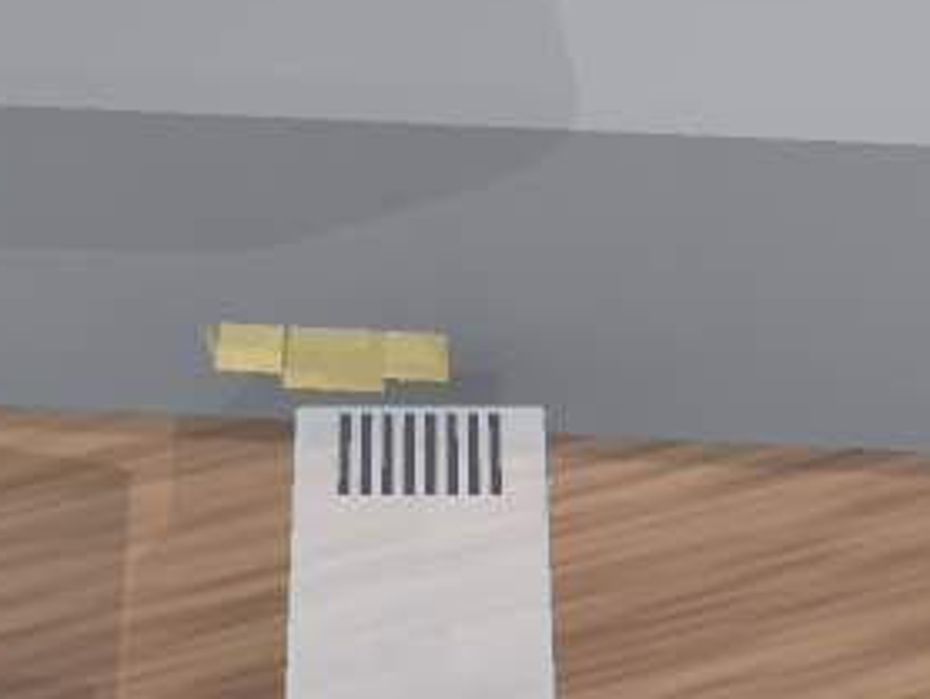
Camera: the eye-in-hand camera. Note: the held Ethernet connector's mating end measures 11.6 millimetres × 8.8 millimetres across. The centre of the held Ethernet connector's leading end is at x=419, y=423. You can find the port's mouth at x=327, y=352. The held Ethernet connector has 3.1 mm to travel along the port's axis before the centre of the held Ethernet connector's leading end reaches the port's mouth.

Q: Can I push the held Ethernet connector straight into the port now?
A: No. Swing the held Ethernet connector's back end 3° to the left, pivoting on its leading end. Move the held Ethernet connector 4.7 mm to the left. Then guide it straight in.
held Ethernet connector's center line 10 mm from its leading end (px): x=419, y=657
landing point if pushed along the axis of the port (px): x=423, y=357
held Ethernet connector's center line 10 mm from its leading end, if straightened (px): x=407, y=655
